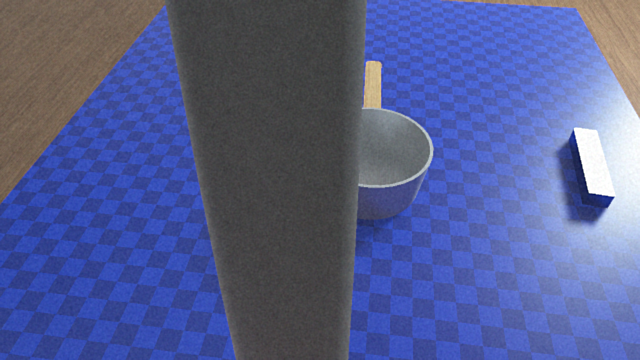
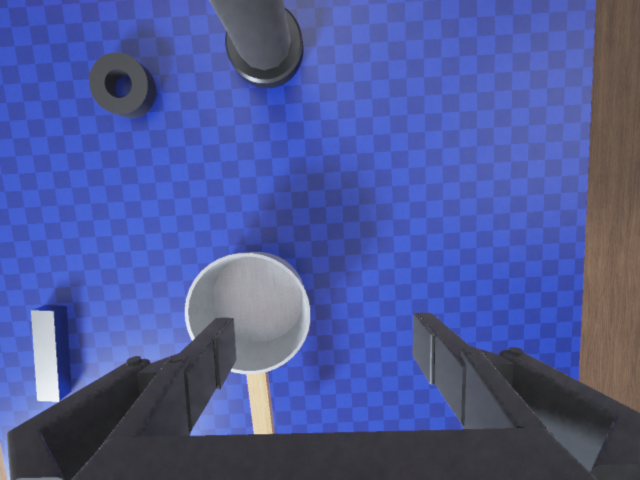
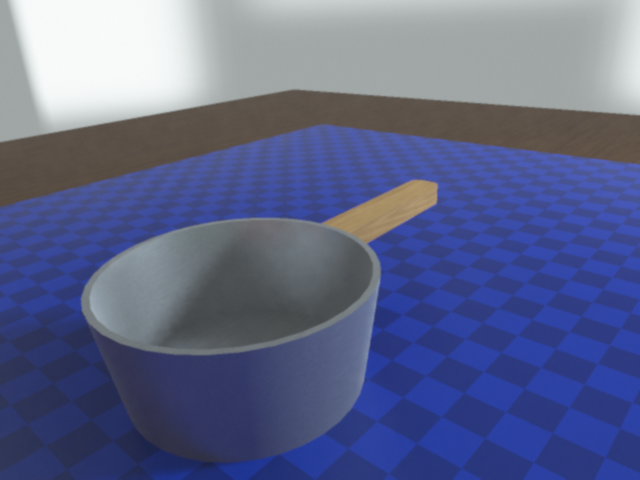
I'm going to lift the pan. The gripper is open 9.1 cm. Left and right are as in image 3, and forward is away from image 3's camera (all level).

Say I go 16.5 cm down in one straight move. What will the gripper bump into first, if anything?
Nothing
